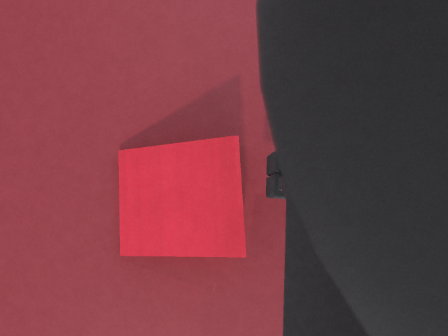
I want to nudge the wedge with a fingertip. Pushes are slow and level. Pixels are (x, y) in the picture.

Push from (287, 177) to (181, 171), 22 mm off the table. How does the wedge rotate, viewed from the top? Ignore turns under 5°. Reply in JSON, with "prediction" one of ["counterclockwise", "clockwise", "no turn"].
{"prediction": "counterclockwise"}
